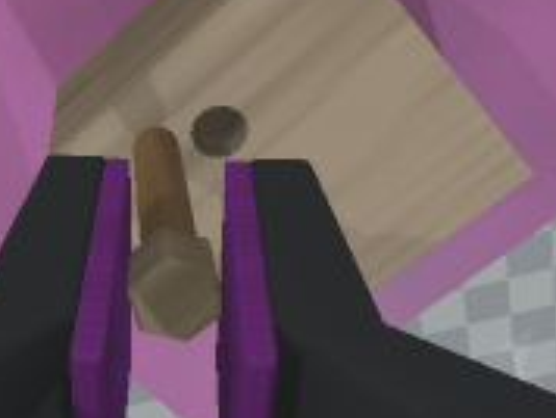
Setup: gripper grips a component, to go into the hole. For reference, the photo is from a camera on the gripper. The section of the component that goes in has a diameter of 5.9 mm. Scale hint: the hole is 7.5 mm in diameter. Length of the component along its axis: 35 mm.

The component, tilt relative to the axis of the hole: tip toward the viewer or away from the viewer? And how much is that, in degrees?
0°
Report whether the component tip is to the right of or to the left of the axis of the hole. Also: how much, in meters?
Left, 0.0084 m
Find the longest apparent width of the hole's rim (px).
57 px
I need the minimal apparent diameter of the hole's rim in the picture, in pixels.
52 px
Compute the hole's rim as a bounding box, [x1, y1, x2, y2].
[191, 105, 247, 158]
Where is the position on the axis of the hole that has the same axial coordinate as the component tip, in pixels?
(223,144)
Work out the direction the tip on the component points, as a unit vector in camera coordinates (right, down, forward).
[-0.06, -0.47, 0.88]
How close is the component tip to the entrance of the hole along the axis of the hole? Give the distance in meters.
0.0041 m
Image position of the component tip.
(156,148)
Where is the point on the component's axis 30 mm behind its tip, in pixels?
(173,276)
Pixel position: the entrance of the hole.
(219,132)
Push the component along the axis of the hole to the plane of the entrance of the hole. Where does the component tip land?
(154,135)
